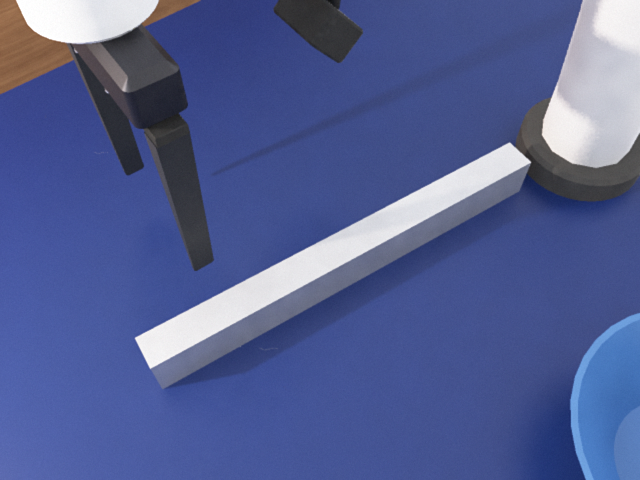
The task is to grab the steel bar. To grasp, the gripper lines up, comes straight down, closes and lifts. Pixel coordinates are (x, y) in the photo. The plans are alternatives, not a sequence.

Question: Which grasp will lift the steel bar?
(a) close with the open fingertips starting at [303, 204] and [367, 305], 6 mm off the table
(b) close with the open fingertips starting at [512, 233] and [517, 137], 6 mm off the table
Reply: (a)
